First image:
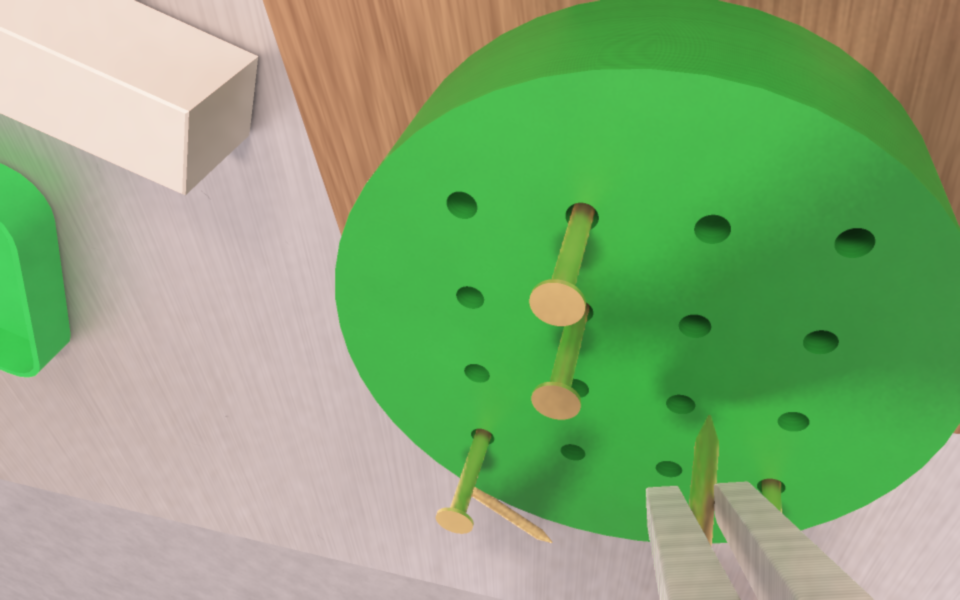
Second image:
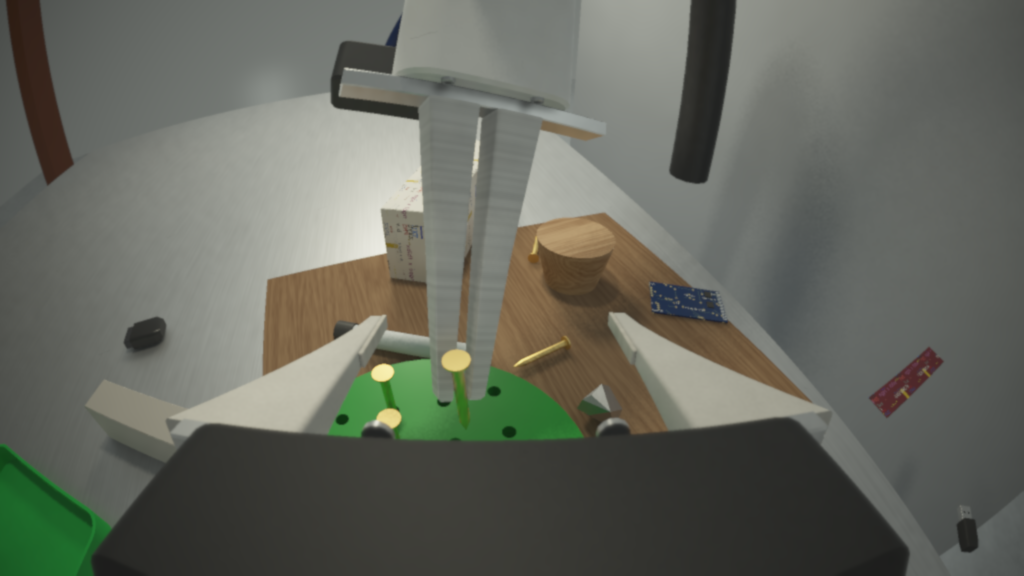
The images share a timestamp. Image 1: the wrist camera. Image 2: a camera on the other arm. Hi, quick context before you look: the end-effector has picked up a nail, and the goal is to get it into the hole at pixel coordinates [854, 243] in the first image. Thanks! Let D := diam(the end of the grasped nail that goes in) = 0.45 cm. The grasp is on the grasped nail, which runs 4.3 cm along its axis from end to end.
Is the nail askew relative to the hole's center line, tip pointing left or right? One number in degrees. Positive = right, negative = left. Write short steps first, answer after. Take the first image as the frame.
Tip at [709, 416]
20 mm back along its center line: [702, 496]
If it were straight, that would be at [706, 497]
The difference has a component of 4.4 px left
At about 5.61 px/mm, that's 4.4 / 5.61 = 0.8 mm
Its back end leans asin(0.8 / 20) = 2° that way, so its tip points right
=> 2
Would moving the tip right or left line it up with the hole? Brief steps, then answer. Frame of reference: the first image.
Tip at [709, 416], hole at [854, 243]
Gap along the axis ≈ 19.8 mm
Pushed straight in, it lands at [711, 350]
Its miss has a component of 148.6 px left
Scale that way ≈ 5.21 px/mm
Offset = 148.6 / 5.21 = 28.5 mm
=> right
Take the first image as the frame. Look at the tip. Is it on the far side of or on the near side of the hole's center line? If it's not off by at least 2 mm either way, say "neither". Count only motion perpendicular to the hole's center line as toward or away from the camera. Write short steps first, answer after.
The first image: tip at [709, 416], hole at [854, 243]
The second image: tip at [466, 429], hole at [494, 391]
Let g be the gap along the axis, d the offset away from the first image's camera, and s the offset to the right in the first image
s ≈ -28.6 mm
In the first image it looks 29.0 mm out along the axis: 0.59 g + 0.8 d + 0.13 s = 29.0
In the second image it looks -16.2 mm out along the axis: 0.63 g - 0.67 d + 0.38 s = -16.2
Solving: g = 19.6 mm, d = 26.4 mm
=> far side
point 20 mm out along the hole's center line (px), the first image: [869, 311]
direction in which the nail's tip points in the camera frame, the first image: [0.30, -0.64, 0.71]
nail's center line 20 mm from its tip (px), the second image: [461, 400]
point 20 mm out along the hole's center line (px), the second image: [494, 364]
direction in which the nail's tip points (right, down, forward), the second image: [0.00, 0.79, 0.62]
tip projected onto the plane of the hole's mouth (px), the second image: [468, 453]
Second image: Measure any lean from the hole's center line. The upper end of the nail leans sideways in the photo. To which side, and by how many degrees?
Left, 2°
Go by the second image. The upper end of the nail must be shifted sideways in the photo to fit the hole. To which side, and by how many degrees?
Right, 2°
